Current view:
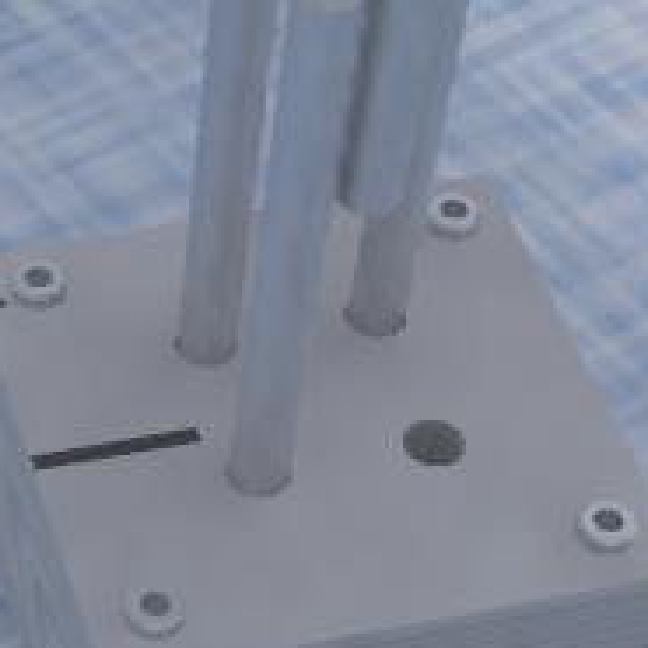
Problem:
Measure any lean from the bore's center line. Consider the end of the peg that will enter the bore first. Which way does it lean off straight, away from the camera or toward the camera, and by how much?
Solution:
Toward the camera, 3°

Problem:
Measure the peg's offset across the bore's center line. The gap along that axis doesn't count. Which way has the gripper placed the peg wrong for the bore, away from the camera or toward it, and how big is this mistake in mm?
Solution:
Toward the camera, 4.1 mm.

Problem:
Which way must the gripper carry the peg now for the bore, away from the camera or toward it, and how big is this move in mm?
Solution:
Away from the camera, 4.1 mm.

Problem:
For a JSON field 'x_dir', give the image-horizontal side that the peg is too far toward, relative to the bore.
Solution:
left
